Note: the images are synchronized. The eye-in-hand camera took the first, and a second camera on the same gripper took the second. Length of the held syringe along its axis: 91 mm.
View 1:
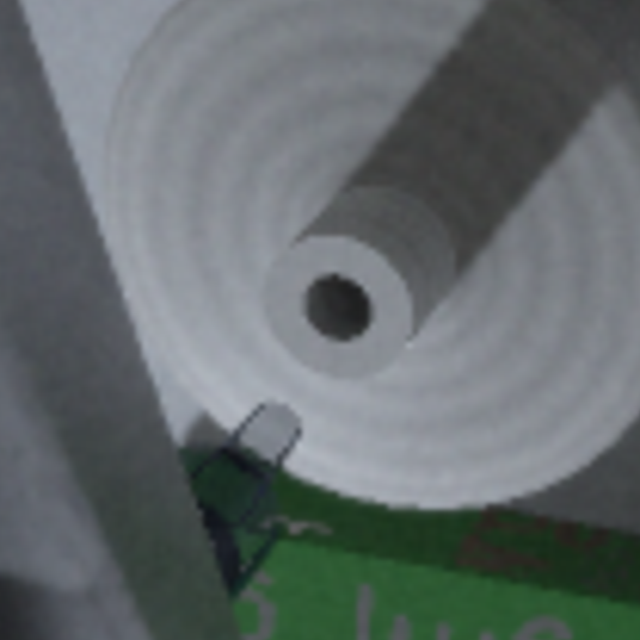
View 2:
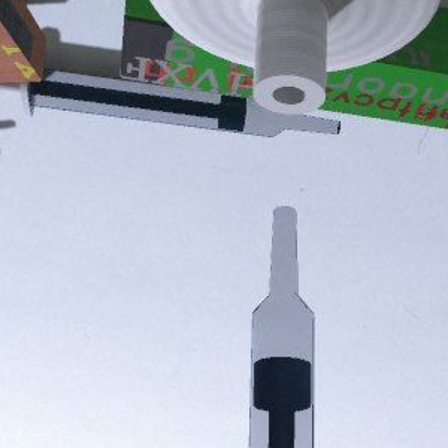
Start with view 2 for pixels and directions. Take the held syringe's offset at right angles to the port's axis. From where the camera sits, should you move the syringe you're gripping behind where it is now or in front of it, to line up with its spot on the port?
In front

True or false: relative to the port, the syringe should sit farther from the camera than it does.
False
